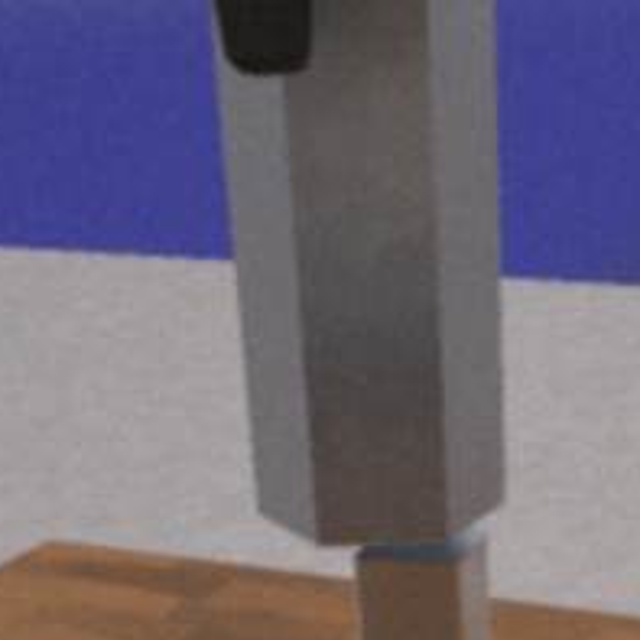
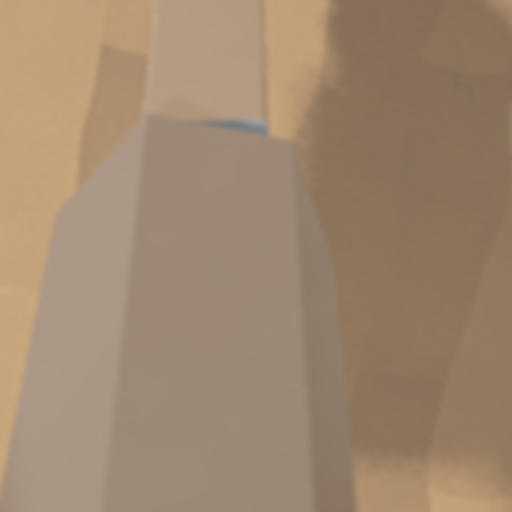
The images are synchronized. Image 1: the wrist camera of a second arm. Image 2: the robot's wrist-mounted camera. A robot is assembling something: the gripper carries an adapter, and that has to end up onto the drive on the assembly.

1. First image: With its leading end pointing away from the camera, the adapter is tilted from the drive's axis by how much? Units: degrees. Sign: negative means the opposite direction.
0
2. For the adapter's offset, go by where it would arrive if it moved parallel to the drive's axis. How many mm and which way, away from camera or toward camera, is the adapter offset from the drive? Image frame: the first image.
1.8 mm away from the camera.
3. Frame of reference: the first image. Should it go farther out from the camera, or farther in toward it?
Farther in toward the camera, 1.8 mm.
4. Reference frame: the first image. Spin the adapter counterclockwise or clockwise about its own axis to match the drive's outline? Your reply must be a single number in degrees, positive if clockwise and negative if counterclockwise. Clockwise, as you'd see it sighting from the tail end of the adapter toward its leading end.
-12
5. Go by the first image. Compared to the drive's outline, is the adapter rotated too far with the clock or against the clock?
with
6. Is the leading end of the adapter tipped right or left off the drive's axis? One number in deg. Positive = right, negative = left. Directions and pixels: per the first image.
0
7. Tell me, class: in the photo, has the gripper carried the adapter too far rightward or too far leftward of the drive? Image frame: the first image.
It has carried it too far leftward.
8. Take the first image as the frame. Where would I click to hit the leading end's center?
(382, 510)
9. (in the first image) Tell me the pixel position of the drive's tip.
(421, 543)
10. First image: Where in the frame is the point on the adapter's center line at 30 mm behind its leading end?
(360, 137)
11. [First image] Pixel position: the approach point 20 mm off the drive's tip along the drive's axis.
(409, 304)
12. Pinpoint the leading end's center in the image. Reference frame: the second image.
(195, 236)
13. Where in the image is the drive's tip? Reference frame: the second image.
(205, 178)
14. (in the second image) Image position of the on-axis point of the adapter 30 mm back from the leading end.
(184, 463)
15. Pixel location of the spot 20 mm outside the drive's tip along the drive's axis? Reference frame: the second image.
(200, 310)
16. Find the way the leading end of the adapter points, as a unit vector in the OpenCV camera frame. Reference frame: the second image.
[0.05, -0.53, 0.84]
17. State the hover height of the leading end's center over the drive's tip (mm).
2.5 mm
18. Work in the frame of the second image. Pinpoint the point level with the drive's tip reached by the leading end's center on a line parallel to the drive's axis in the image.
(195, 221)
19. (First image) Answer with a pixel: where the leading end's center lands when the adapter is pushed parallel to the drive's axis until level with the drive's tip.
(383, 537)
